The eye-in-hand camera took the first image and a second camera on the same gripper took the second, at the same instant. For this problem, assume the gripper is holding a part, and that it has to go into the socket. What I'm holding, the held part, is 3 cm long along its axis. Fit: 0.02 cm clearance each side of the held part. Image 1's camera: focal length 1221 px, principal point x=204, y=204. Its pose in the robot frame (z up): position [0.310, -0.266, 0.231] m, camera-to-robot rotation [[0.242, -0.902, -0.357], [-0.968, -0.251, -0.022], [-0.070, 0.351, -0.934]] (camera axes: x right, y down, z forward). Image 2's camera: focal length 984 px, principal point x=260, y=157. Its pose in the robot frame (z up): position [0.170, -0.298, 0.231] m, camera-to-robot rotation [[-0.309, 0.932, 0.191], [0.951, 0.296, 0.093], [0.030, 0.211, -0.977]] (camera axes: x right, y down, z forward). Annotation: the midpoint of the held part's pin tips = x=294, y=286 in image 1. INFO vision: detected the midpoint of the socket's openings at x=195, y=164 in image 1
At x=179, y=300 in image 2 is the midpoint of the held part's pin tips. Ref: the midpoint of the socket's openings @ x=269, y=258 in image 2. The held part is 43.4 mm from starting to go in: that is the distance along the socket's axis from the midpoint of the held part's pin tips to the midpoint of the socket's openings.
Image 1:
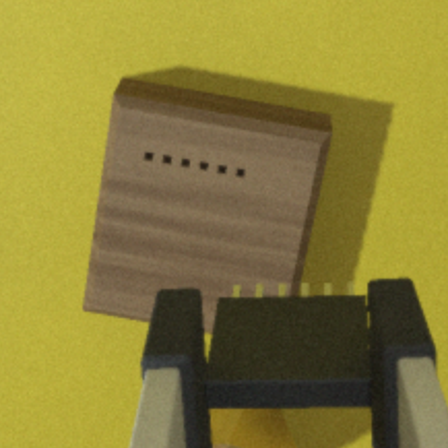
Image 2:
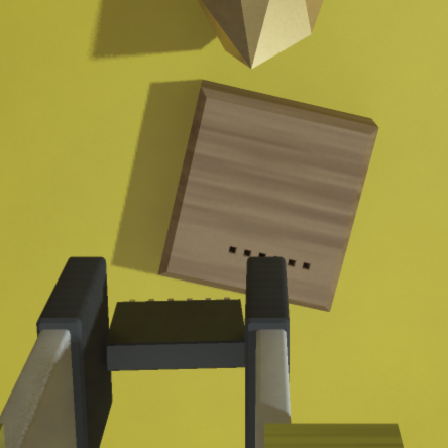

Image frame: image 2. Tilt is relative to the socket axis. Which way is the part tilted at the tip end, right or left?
Left
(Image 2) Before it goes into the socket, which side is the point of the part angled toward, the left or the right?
It's angled toward the left.
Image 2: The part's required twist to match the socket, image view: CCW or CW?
CW
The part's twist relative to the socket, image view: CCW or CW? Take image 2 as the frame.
CCW
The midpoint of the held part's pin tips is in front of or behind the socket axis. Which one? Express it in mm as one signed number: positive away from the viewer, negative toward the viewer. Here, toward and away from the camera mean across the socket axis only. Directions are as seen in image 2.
-5.9
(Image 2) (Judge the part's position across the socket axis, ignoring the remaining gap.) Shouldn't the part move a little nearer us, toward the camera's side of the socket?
No
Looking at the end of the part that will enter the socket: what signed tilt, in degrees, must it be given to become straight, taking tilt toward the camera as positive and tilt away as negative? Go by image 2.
4.0°
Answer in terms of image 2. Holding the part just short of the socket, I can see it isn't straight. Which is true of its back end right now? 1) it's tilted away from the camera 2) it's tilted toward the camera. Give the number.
2
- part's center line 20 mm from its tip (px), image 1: x=289, y=354
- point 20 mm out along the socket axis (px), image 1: x=186, y=202
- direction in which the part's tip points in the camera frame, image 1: [0.10, -0.42, 0.90]
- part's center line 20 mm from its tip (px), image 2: x=177, y=335
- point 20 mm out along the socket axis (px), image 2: x=272, y=287
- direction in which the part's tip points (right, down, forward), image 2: [-0.06, -0.14, 0.99]
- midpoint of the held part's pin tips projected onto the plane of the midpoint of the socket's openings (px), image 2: x=189, y=234
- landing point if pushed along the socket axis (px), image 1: x=294, y=190
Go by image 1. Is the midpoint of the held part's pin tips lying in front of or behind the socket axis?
behind
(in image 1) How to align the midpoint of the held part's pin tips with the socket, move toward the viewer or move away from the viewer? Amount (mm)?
2.9 mm toward
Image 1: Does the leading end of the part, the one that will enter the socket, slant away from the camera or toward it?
toward
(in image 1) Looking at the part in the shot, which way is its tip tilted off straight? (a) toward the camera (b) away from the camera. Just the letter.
a
